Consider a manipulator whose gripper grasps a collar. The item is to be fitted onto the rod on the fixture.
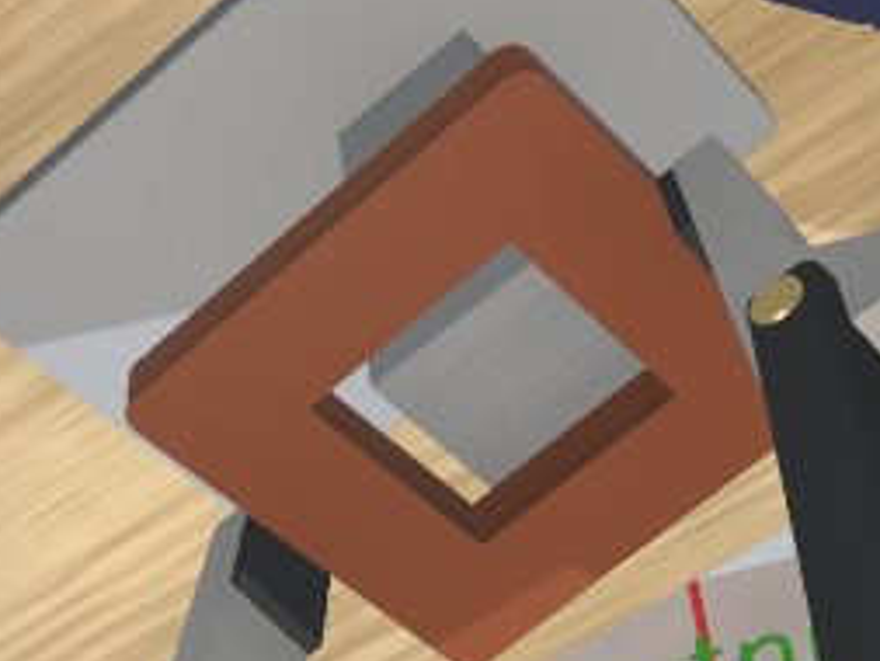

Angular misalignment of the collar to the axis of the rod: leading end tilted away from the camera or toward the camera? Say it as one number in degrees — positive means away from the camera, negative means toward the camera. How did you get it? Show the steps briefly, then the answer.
If it were straight, the collar would be seen about 39° from end-on
It's seen about 38° from end-on
Its back end leans 39 - 38 = 1° toward the camera, so its leading end points away from the camera
Final answer: 1

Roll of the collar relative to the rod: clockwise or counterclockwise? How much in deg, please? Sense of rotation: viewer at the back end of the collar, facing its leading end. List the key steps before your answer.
Across its leading end, its midline runs from (300, 513) to (683, 202)
Matched to the rod, that would run from (298, 511) to (685, 204)
So it's rolled about 1° counterclockwise
Final answer: Counterclockwise, 1°

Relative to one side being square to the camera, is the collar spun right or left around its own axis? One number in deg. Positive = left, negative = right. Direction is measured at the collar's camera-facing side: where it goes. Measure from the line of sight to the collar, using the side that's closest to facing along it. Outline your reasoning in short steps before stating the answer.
Across its leading end, its midline runs from (300, 513) to (683, 202)
Square to the camera, that would run from (239, 435) to (731, 291)
So it's rolled about 27° left
Final answer: 27

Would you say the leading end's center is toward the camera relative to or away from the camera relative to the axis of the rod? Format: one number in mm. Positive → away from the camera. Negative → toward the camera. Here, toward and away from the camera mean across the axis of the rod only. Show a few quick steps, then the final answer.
Leading end at (484, 364), rod at (524, 385)
Gap along the axis ≈ 2.1 mm
Pushed straight on, it lands at (481, 352)
Its miss has a component of 42.8 px toward the camera
Scale that way ≈ 6.98 px/mm
Offset = 42.8 / 6.98 = 6.1 mm
Final answer: -6.1
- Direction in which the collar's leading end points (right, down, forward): [-0.10, -0.42, 0.90]
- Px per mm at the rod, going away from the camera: 6.9
